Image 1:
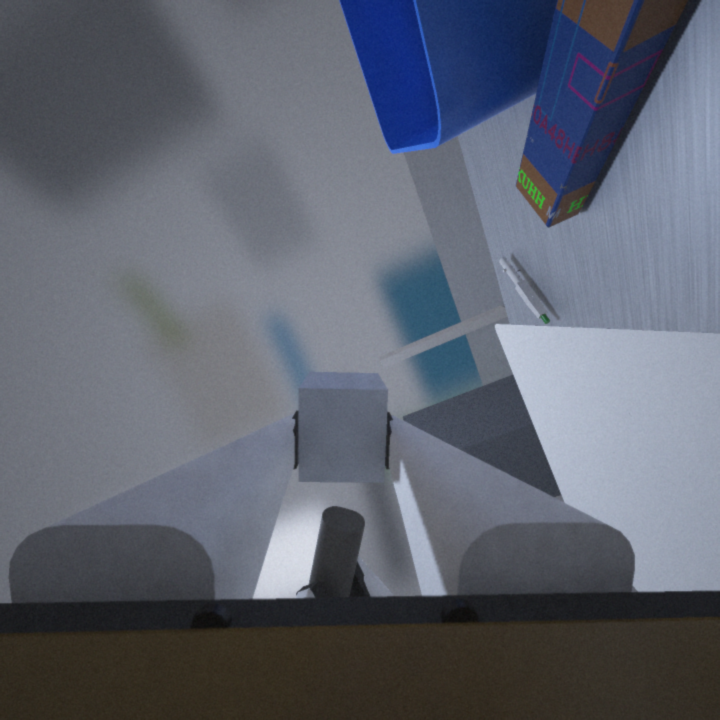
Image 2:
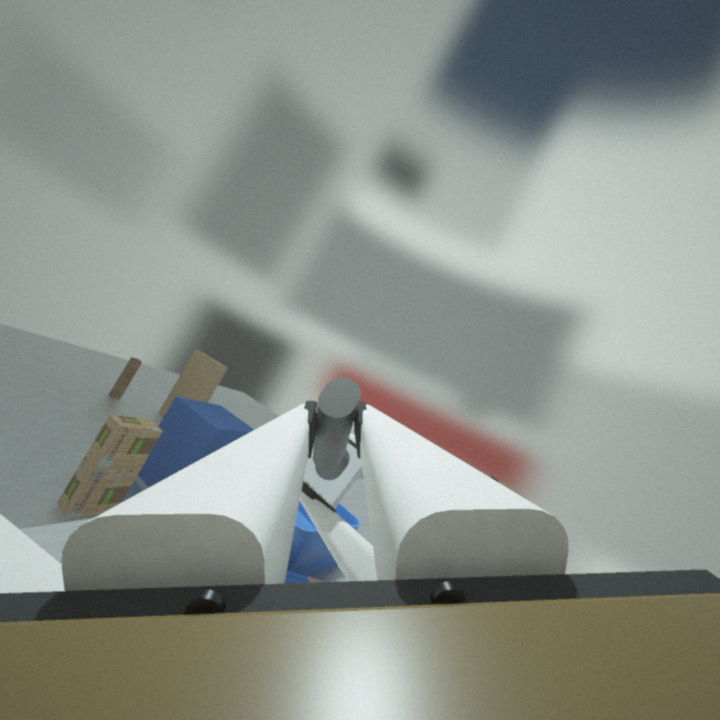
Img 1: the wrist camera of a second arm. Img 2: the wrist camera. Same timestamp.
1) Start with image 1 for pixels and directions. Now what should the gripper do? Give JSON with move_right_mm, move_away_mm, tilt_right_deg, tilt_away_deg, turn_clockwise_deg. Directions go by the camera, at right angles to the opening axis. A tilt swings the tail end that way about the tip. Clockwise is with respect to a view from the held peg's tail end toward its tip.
{"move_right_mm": -3.2, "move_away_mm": 0.1, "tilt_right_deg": 9, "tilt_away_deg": -2, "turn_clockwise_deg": 11}
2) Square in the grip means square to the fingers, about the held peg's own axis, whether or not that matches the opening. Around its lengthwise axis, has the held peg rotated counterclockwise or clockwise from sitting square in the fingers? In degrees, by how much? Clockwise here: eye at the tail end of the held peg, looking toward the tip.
27° clockwise
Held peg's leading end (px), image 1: [343, 518]
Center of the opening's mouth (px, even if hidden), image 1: [338, 463]
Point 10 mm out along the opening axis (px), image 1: [337, 483]
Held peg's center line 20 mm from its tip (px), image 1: [336, 554]
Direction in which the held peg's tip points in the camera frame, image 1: [0.19, -0.97, -0.16]
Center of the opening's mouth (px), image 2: [332, 461]
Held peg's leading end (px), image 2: [329, 453]
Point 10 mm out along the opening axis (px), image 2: [332, 457]
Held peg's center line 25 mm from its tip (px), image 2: [333, 431]
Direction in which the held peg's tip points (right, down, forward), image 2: [-0.16, 0.66, 0.73]
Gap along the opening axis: 2.83 cm
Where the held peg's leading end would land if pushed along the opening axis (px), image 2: [329, 465]
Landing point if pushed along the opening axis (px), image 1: [345, 463]
